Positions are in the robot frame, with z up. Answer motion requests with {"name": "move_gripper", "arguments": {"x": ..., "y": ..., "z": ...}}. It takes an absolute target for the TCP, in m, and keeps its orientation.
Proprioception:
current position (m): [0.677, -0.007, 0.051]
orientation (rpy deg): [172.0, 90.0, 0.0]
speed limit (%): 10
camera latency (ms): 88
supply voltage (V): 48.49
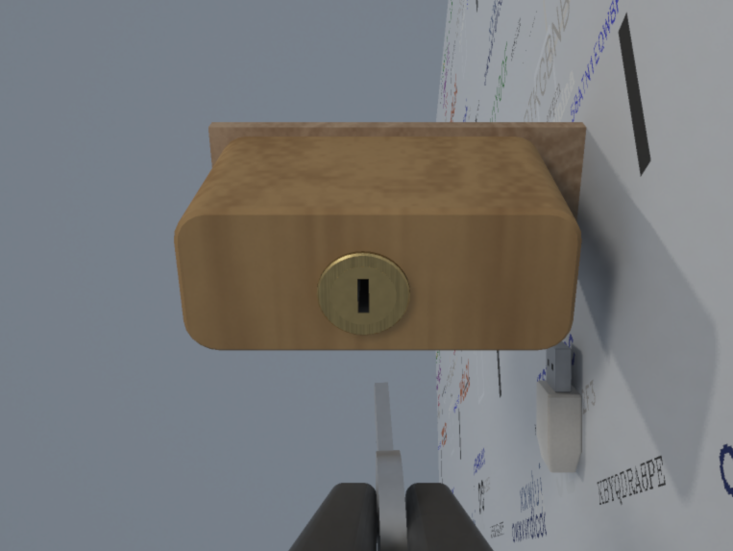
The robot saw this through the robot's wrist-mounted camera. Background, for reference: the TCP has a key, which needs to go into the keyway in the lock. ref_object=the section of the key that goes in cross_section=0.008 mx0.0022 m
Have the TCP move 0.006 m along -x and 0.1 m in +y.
{"name": "move_gripper", "arguments": {"x": 0.671, "y": 0.093, "z": 0.051}}
